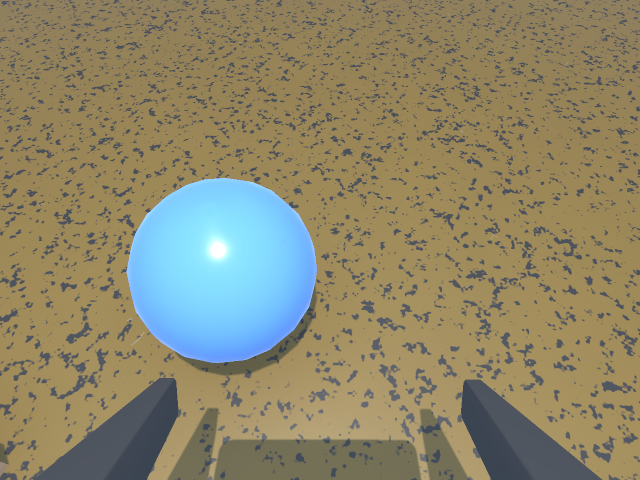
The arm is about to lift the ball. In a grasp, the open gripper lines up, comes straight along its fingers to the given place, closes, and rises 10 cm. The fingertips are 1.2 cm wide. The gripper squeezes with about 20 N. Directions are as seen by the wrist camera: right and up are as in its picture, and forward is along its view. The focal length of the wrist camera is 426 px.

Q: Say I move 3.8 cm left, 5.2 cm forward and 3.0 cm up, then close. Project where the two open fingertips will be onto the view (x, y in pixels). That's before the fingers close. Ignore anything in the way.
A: [125, 272] and [321, 273]

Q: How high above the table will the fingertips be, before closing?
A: 4.0 cm

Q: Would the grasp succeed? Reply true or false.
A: true

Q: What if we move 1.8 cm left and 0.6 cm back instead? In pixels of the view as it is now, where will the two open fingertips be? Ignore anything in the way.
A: [99, 404] and [400, 405]

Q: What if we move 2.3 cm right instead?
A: [261, 395] and [545, 397]

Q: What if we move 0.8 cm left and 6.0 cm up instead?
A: [146, 177] and [431, 178]
